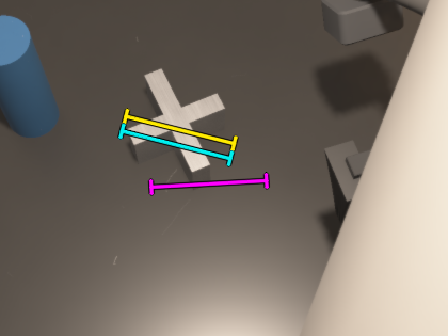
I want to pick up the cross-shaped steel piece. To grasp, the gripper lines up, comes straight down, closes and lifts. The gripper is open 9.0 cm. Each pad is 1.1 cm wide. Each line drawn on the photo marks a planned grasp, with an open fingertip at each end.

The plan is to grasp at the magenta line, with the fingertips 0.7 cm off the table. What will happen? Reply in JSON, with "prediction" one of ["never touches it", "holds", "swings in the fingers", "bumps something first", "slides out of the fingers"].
{"prediction": "slides out of the fingers"}
